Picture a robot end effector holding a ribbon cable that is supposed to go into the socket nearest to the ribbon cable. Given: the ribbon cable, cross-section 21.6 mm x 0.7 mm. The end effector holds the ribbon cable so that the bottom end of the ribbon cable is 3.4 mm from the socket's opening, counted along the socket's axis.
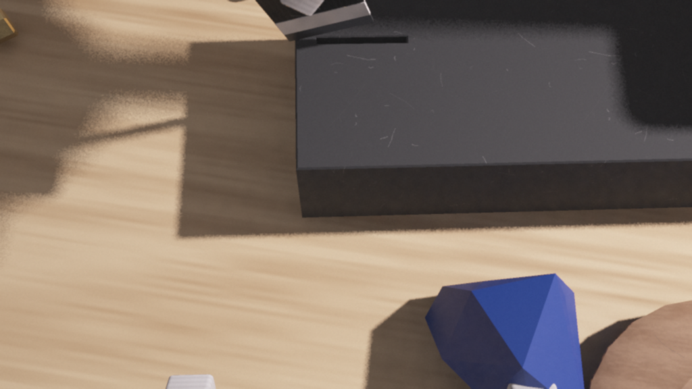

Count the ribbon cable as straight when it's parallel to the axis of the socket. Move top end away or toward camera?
away

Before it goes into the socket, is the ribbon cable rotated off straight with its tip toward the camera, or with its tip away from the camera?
It's rotated with its tip away from the camera.

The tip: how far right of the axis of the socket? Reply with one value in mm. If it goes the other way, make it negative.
-7.9

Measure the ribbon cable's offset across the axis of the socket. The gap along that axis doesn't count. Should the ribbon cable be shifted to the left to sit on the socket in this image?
No

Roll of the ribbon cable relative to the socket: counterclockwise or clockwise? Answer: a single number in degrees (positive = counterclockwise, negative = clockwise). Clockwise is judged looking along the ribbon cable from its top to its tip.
3.4

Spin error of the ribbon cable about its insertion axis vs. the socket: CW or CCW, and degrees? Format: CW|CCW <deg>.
CCW 3.4
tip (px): (330, 30)
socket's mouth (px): (361, 39)
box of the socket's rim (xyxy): [316, 35, 407, 43]
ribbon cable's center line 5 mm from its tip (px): (324, 21)
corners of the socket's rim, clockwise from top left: (316, 37), (406, 35), (407, 42), (316, 43)
